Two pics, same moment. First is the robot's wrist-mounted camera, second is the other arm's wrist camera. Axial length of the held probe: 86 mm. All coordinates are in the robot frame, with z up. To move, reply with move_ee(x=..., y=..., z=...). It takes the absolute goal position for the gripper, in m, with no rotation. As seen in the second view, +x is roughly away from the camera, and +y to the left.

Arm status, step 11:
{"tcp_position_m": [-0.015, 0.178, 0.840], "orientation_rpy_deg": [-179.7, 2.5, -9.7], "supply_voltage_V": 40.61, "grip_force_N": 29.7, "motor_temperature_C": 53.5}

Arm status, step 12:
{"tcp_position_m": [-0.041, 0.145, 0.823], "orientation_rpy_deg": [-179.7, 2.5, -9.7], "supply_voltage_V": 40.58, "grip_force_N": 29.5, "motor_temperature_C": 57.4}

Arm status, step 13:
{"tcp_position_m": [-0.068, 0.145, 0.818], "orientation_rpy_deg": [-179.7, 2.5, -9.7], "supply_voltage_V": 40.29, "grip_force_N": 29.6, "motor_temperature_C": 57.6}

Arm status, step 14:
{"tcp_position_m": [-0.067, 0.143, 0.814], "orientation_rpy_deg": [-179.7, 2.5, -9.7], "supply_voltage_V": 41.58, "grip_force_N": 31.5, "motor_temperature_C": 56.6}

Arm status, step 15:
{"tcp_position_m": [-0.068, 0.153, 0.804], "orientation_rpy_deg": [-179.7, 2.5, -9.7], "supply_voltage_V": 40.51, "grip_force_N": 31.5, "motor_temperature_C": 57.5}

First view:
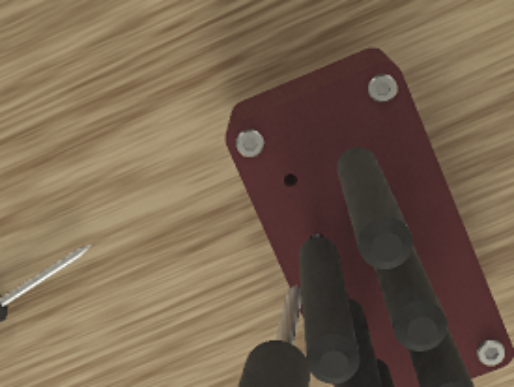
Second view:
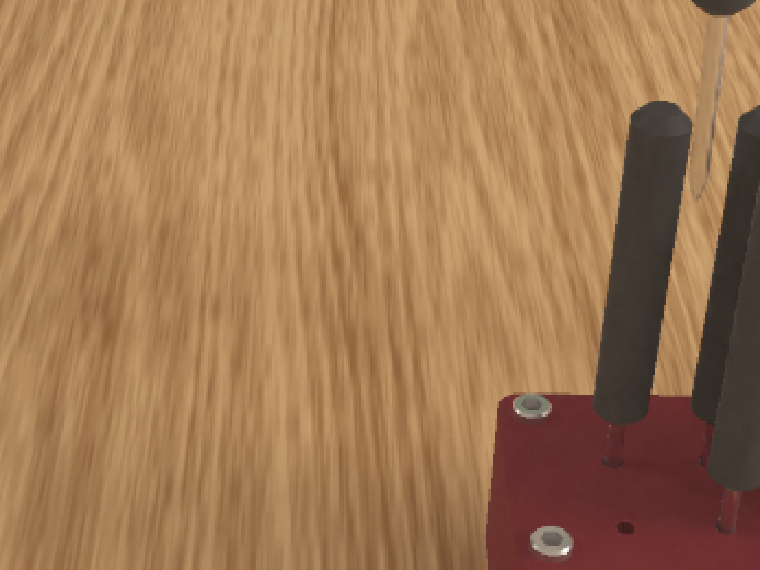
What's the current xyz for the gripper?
[-0.068, 0.153, 0.804]

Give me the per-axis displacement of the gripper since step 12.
[-0.027, 0.008, -0.019]

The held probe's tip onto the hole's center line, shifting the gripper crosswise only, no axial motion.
move_ee(x=-0.068, y=0.156, z=0.804)

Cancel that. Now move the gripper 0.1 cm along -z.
move_ee(x=-0.068, y=0.153, z=0.803)
